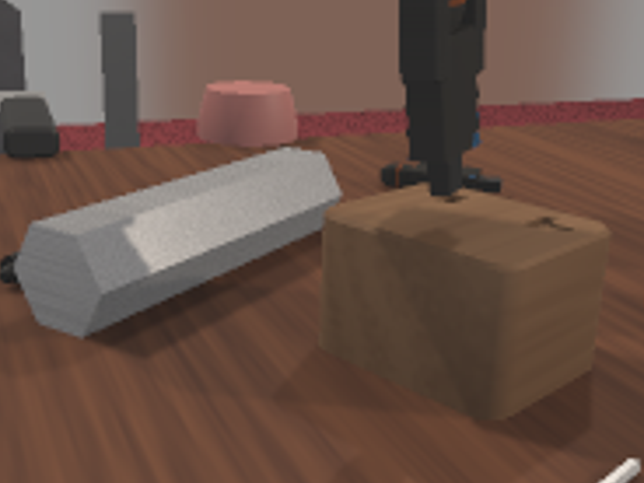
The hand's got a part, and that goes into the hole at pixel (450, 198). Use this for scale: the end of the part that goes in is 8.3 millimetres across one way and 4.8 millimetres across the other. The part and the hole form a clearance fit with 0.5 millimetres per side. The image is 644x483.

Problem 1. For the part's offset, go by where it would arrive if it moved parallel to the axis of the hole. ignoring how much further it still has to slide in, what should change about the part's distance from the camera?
make it farther
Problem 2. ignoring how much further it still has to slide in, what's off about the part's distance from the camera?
it's too close
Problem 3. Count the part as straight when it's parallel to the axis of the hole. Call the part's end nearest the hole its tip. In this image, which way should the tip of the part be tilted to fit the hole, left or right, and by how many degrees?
Left, 7 degrees
